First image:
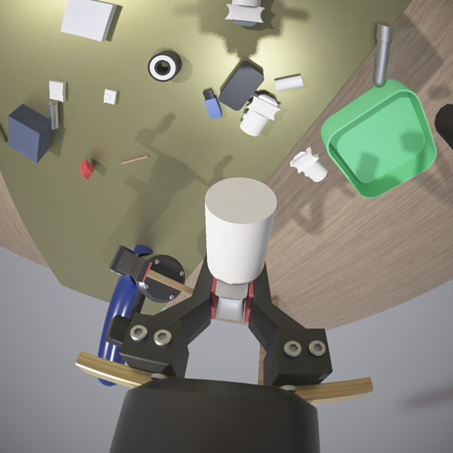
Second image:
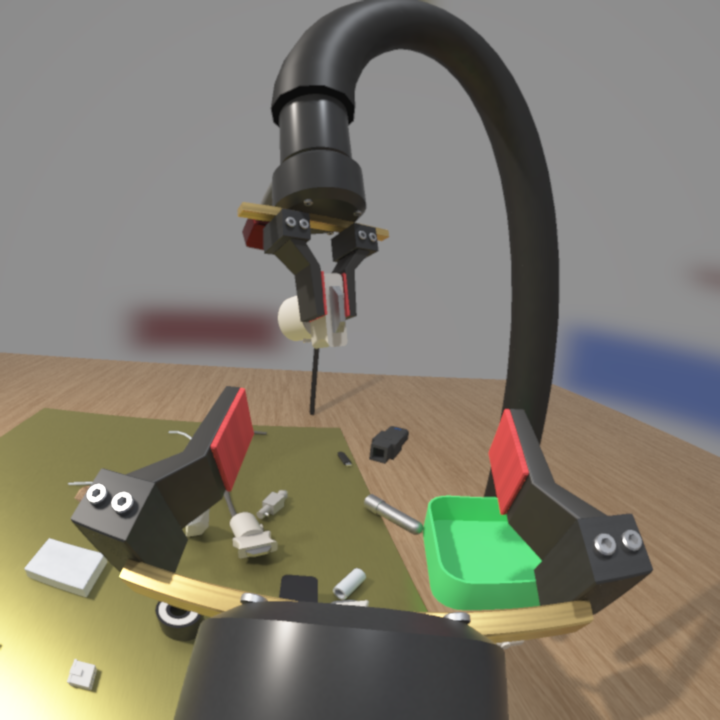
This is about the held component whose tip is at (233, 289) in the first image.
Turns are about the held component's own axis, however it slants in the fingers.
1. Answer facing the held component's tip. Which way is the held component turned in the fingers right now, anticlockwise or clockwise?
Anticlockwise
